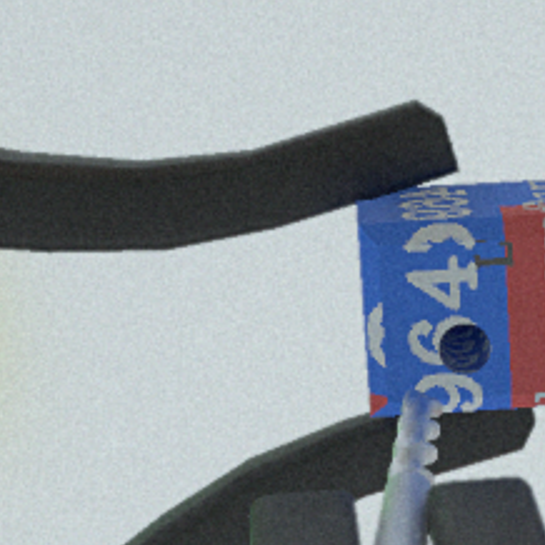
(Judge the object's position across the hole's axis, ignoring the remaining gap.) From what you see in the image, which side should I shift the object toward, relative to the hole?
The right

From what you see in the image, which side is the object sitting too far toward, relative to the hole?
The left

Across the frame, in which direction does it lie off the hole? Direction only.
left

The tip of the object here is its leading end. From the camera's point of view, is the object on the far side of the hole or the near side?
The far side

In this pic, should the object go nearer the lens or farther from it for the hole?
Nearer

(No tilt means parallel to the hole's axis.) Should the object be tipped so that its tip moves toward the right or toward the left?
Its tip should move toward the left.

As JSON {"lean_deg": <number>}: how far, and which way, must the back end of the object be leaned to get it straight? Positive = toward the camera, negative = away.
{"lean_deg": -5}

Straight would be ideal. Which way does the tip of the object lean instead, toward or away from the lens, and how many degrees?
Away from the lens, 5°

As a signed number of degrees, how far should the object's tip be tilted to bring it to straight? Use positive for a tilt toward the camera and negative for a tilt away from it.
+5°
